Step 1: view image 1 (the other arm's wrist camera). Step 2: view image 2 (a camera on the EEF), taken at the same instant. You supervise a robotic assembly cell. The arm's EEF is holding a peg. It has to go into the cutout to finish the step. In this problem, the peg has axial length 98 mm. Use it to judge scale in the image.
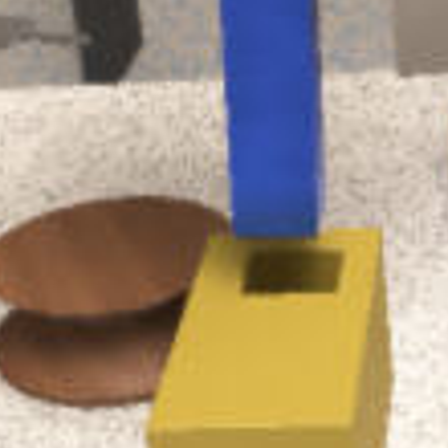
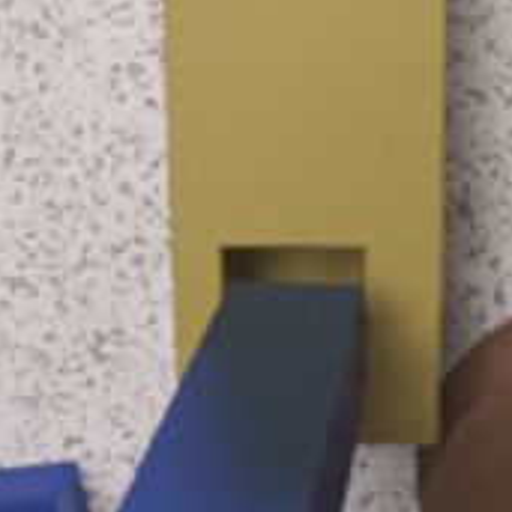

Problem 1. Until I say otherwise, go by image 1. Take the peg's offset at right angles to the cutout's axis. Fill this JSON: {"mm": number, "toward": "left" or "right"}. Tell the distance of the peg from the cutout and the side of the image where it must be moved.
{"mm": 1.4, "toward": "right"}
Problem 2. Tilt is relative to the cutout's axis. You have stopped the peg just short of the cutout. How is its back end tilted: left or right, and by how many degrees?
Right, 4°
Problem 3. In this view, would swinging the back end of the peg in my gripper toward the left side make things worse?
No
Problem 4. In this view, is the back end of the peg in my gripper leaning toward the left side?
No
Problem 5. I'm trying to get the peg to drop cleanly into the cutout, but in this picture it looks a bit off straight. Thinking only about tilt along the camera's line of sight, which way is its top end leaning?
Away from the camera
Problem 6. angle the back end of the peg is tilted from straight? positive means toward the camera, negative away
-3°
